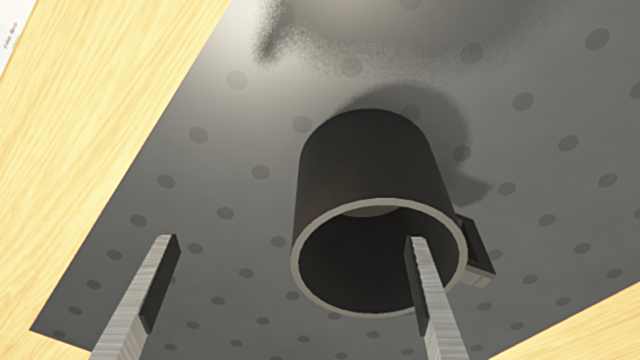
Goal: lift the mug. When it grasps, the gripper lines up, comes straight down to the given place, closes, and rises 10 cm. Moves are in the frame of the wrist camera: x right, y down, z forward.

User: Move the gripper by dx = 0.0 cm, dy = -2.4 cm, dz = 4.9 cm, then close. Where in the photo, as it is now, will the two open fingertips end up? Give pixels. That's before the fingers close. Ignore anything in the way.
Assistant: [218, 170] and [382, 171]

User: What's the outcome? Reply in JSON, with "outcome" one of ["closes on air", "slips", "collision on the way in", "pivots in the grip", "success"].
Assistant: {"outcome": "collision on the way in"}

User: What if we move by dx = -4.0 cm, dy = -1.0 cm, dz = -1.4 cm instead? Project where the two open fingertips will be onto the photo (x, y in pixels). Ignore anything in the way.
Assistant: [23, 216] and [275, 217]

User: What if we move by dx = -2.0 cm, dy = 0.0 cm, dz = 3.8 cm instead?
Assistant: [161, 228] and [337, 230]

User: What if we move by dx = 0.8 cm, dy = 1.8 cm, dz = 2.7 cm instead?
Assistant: [222, 278] and [410, 280]

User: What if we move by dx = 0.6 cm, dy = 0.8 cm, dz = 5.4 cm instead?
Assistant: [232, 242] and [392, 243]
